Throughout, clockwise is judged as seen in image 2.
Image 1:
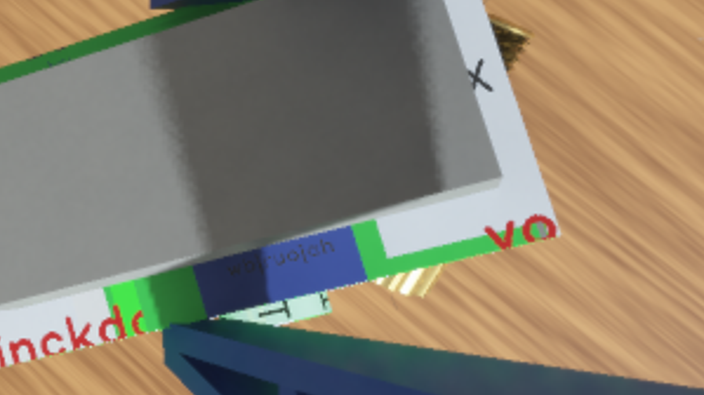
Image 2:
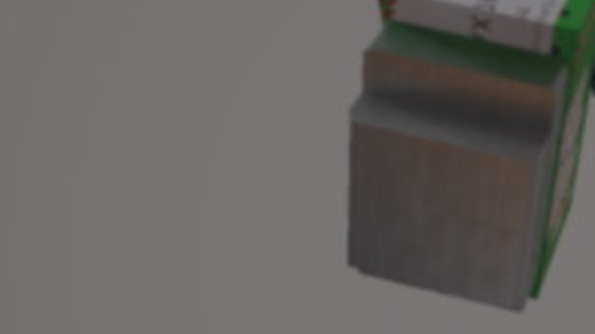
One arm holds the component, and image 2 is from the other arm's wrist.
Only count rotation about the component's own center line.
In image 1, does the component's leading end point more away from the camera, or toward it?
Away
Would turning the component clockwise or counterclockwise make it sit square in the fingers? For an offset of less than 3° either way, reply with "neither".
Counterclockwise
